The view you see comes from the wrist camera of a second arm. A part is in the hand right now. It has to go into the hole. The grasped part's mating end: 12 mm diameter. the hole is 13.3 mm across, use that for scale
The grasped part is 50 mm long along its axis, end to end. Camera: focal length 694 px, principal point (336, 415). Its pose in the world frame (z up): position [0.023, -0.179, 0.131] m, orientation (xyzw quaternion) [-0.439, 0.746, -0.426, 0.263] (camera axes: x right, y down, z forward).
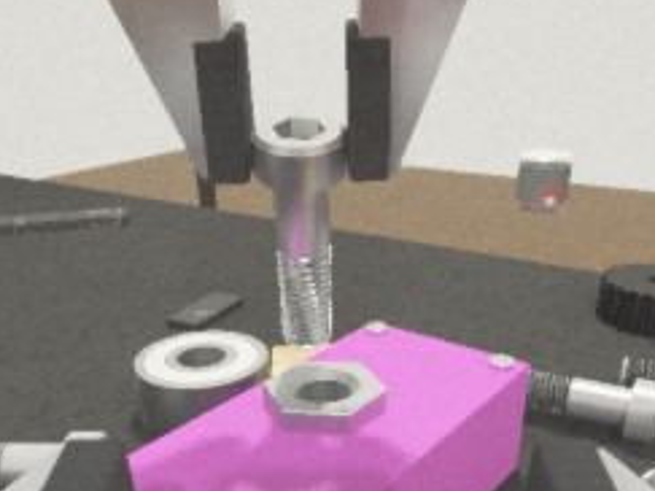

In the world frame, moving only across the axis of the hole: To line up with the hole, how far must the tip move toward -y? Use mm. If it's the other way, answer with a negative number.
-1.1
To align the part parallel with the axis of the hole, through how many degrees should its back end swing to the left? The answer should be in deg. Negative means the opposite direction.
0
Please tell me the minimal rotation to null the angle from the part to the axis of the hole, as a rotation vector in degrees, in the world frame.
[7, 15, 0]
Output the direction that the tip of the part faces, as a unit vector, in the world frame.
[0.25, -0.12, -0.96]
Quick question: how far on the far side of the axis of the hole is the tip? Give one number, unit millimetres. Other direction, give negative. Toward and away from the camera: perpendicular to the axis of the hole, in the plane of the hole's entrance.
+9.6
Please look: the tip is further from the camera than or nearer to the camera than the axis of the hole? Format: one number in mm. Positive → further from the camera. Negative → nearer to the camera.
+9.6
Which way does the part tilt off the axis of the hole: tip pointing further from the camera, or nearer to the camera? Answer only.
further
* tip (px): (307, 334)
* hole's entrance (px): (323, 385)
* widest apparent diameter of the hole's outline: 56 px
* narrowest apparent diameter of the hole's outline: 26 px
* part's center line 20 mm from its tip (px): (304, 263)
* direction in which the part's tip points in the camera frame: [0.00, 0.70, 0.72]
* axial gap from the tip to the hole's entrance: 9.0 mm
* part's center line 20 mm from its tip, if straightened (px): (303, 252)
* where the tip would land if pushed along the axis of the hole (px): (308, 367)
